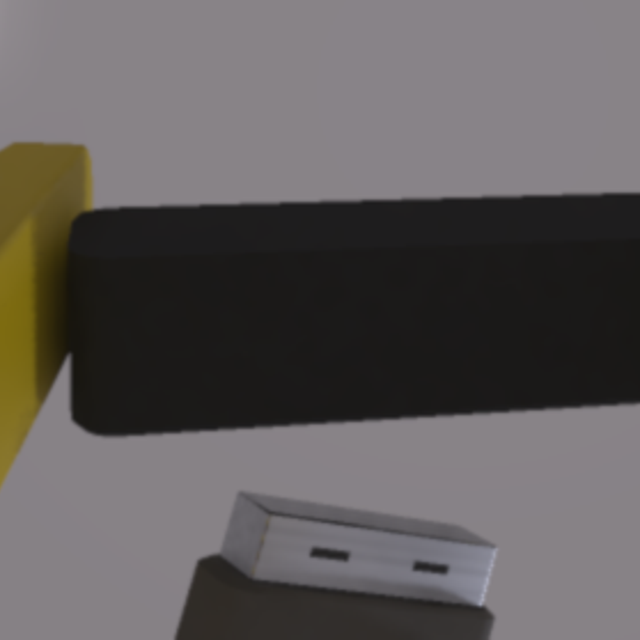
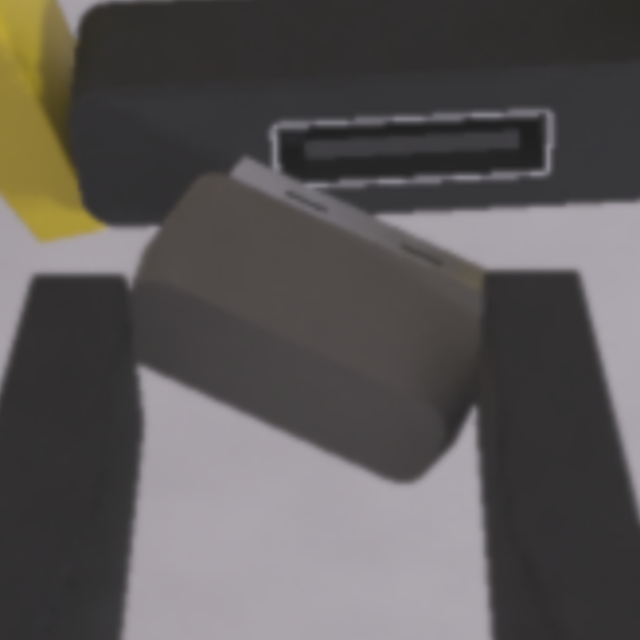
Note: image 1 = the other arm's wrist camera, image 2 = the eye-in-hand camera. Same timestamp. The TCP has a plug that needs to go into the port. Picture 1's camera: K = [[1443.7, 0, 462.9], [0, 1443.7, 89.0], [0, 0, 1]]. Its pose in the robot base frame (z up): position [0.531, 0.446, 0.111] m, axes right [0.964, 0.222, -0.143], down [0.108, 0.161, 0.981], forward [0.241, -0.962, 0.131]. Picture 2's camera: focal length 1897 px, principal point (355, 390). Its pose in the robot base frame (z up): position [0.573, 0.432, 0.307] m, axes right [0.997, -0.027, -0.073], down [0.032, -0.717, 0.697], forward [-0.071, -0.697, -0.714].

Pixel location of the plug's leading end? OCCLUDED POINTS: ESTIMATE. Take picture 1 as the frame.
(371, 518)

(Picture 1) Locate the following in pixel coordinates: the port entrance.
(436, 385)

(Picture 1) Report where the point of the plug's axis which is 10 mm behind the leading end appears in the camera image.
(342, 623)

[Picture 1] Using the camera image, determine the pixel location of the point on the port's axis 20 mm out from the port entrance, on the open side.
(431, 582)

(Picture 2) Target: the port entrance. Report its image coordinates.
(412, 149)

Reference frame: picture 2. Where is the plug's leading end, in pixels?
(359, 243)

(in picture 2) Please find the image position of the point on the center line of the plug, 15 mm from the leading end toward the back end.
(315, 321)

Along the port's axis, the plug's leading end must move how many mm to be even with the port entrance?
13 mm

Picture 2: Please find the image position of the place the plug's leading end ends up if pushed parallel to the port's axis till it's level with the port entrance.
(353, 157)

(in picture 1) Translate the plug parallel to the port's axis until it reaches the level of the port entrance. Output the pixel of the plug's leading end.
(374, 386)

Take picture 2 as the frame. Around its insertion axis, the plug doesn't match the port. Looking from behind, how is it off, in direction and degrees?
Clockwise by 20°

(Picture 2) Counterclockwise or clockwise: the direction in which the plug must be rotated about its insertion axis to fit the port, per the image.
counterclockwise

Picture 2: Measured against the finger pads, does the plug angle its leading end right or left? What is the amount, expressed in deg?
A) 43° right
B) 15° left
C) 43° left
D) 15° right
D

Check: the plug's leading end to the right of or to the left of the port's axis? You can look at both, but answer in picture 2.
Left

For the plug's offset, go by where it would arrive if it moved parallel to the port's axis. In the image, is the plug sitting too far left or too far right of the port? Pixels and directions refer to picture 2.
Left

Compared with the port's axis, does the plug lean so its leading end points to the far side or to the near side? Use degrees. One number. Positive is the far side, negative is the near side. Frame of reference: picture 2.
14

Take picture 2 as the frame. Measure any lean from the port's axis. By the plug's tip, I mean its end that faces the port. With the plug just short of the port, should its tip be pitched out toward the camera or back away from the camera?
Out toward the camera

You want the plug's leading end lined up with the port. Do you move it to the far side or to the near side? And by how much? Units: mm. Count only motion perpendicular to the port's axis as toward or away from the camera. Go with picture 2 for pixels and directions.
0 mm

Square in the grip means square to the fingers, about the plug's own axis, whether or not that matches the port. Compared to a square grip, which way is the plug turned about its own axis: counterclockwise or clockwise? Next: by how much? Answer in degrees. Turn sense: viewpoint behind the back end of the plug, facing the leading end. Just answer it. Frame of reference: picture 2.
20° clockwise

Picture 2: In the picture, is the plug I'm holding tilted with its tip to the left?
No
